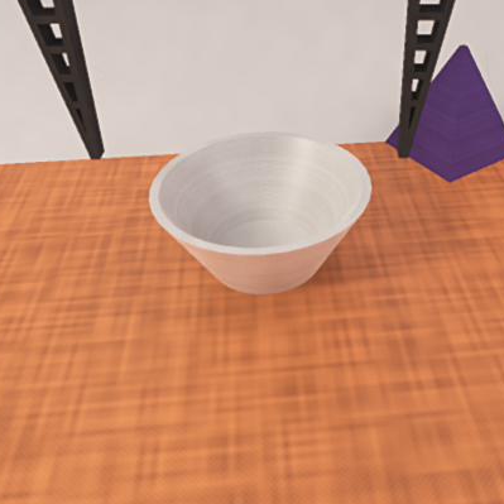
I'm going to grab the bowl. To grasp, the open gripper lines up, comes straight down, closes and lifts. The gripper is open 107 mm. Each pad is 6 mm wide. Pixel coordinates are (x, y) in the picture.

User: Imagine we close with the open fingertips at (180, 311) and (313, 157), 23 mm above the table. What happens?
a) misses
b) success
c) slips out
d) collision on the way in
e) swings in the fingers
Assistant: b
